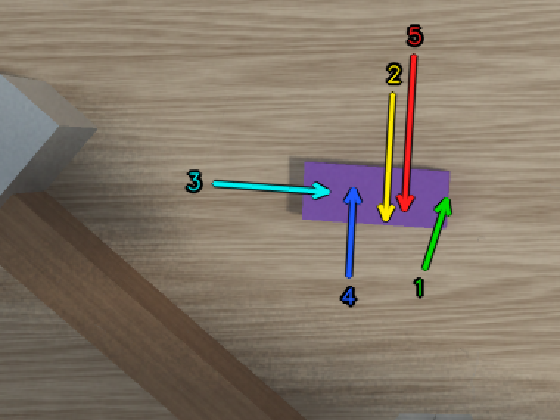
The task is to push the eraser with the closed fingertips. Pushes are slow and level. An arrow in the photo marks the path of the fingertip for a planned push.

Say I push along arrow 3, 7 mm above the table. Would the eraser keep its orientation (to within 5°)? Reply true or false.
true
